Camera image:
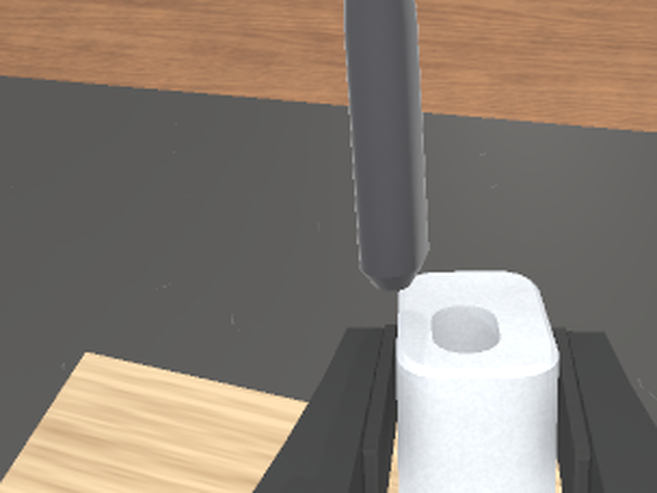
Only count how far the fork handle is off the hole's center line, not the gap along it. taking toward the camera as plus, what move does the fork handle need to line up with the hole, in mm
+6 mm
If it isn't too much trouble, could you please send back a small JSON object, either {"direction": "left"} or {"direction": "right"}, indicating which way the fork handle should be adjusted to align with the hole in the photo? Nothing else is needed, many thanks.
{"direction": "right"}
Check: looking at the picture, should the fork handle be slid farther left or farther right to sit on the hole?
Farther right
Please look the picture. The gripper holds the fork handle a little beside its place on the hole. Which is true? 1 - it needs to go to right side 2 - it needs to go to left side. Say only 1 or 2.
1
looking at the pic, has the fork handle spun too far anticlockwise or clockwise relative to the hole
clockwise
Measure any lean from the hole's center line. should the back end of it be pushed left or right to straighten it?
right
